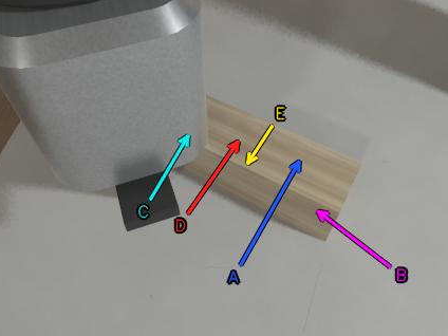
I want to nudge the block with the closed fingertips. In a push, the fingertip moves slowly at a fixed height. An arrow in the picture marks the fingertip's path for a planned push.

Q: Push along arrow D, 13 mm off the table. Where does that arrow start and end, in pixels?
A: From (188, 212) to (237, 142)

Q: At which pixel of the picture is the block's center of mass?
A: (259, 163)

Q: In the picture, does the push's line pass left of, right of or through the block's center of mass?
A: Left of it

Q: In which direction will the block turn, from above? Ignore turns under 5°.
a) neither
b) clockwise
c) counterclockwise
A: b
